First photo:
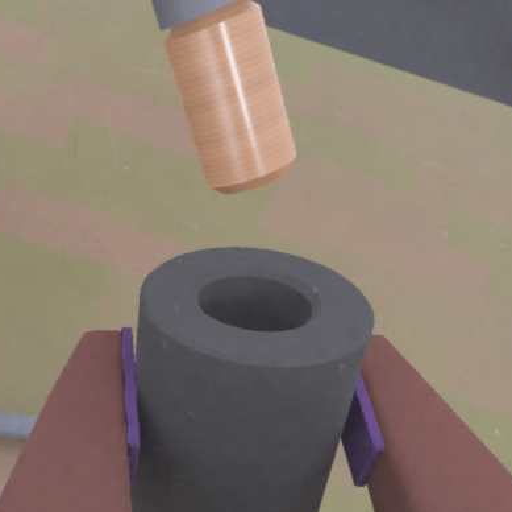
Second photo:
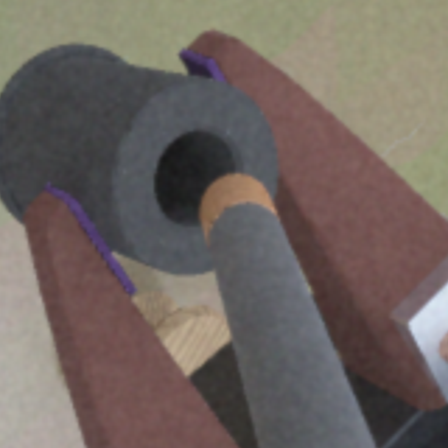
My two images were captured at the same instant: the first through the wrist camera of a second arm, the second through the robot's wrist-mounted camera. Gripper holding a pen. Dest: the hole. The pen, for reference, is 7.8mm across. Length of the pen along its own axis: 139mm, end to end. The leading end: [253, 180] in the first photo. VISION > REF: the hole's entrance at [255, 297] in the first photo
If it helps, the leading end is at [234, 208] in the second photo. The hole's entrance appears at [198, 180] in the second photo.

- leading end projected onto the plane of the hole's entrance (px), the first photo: [234, 297]
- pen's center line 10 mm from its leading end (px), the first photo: [221, 61]
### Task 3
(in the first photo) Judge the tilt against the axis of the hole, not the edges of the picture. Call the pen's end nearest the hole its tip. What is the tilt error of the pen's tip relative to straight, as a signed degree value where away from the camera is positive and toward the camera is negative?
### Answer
-7°
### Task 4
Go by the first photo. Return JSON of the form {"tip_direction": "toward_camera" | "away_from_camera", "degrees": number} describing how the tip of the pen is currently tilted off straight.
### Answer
{"tip_direction": "toward_camera", "degrees": 7}
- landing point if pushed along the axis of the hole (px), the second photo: [186, 193]
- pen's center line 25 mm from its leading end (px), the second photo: [255, 270]
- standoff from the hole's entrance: 11.5 mm
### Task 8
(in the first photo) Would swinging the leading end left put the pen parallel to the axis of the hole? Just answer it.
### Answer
yes
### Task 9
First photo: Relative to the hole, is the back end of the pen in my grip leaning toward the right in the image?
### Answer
No
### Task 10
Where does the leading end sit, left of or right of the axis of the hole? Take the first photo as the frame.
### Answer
left
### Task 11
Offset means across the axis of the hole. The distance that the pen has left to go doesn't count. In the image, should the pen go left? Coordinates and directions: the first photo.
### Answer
No
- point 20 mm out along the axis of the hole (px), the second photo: [287, 205]
